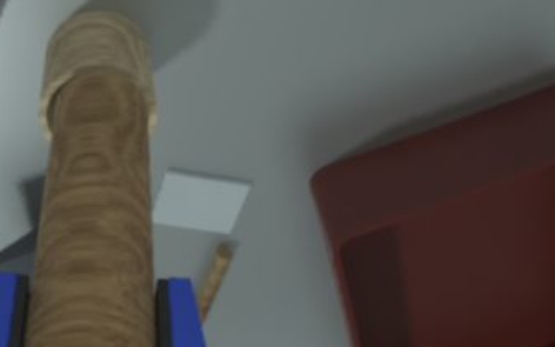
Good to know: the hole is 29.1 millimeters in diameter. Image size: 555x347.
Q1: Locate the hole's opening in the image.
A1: [97, 116]
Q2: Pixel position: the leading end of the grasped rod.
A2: [101, 106]
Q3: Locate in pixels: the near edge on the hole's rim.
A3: [97, 71]
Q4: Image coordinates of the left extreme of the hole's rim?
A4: [46, 117]
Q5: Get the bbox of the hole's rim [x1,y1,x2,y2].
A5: [46, 71, 149, 158]
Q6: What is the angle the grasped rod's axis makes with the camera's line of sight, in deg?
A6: 35°
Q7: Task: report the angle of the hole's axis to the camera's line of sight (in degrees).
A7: 34°
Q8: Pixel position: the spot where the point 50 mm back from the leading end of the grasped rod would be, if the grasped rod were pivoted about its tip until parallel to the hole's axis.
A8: [102, 234]
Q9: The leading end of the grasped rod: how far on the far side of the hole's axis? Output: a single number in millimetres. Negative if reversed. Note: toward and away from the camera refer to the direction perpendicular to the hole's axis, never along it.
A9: -6.2
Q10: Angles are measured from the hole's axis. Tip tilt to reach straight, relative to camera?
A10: 2° away from the camera.
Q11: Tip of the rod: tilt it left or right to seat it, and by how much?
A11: Left by 2°
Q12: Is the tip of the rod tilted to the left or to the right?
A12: The tip is tilted to the right.
